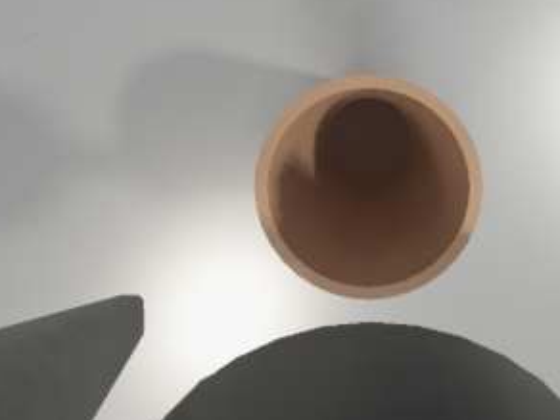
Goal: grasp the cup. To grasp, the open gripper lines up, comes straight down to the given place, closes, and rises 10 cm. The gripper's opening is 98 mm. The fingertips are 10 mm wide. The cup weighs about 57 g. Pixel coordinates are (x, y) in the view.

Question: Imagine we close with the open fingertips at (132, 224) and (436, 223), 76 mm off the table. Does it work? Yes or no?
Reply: No
